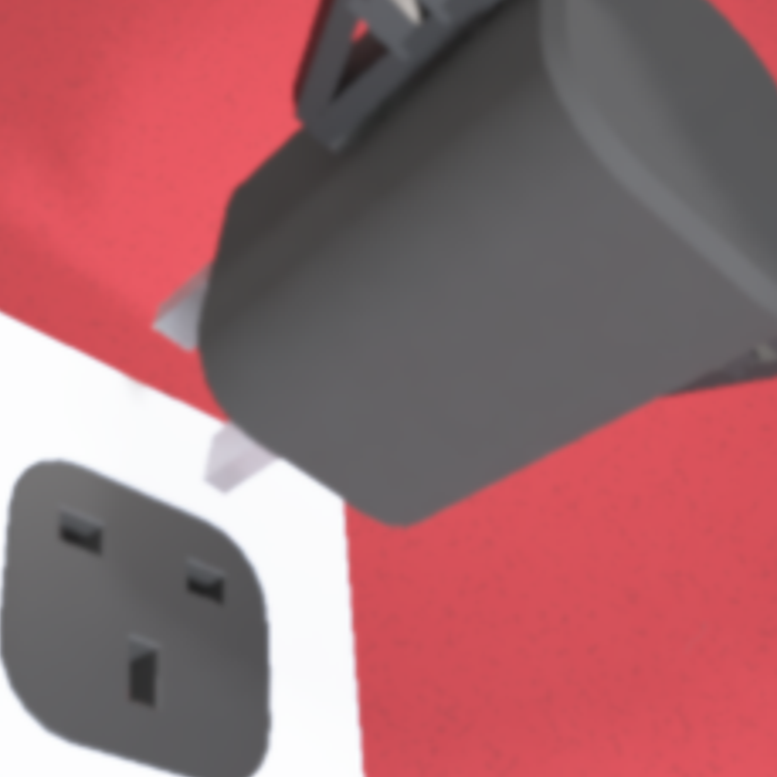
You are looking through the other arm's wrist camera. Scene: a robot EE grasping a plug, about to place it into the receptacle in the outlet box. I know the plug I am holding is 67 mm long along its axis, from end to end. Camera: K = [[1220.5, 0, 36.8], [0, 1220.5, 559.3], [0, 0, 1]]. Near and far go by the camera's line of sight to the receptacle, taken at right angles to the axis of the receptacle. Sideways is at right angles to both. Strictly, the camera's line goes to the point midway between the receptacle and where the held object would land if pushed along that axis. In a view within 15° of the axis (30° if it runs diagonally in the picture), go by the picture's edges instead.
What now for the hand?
Swing the plug's tail end 2° away from the camera, pivoting on its tip. Roll it 12° counterclockwise, as seen from its tail end. Shift the plug 17.2 mm down in the image and 15.6 mm towards the camera. Then slide it straight in.
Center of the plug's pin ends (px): (223, 424)
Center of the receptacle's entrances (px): (145, 620)
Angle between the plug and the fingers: 12°
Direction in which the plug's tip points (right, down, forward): [-0.53, 0.38, 0.76]
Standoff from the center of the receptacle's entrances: 15.6 mm
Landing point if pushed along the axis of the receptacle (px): (148, 473)
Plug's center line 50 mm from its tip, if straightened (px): (556, 207)
